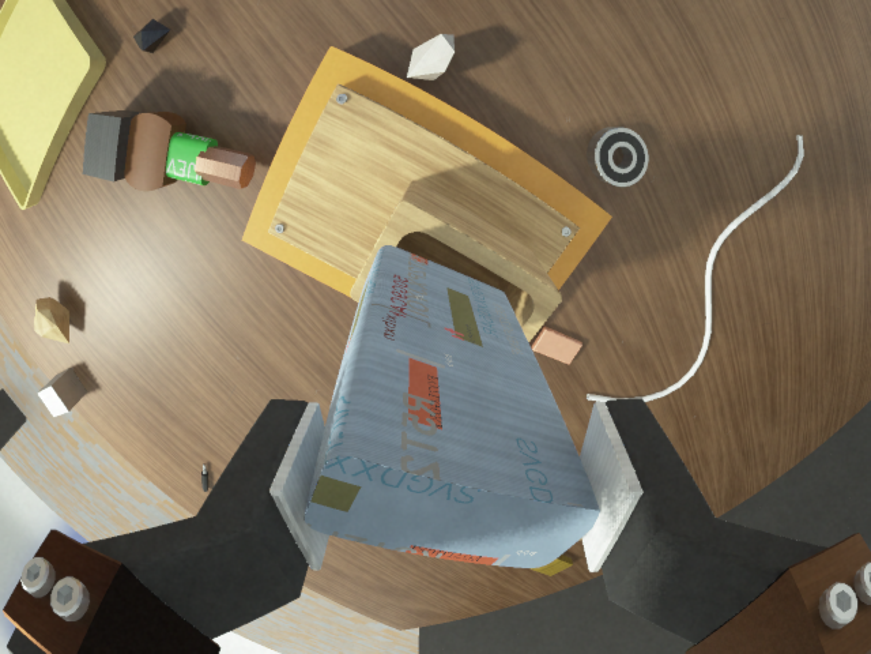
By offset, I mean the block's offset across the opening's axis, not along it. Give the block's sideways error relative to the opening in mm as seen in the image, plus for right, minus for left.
-7.5 mm
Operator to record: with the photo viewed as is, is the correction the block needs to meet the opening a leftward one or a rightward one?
Rightward
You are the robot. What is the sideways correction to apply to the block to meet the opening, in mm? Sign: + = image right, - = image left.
+7.5 mm
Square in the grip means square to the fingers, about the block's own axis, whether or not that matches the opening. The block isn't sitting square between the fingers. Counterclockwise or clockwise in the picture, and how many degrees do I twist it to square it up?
Counterclockwise, 26°
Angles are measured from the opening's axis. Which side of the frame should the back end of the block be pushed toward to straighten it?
Left
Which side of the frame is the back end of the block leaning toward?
Right
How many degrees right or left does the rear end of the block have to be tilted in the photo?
3° left.
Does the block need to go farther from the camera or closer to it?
Farther from the camera, by 2.3 mm.
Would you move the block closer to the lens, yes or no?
No
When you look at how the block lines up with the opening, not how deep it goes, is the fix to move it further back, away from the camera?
Yes
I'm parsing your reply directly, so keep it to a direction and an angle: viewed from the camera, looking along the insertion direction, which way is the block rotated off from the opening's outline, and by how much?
counterclockwise 6°
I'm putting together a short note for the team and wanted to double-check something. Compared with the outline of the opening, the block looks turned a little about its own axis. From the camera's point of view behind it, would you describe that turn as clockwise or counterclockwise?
Counterclockwise
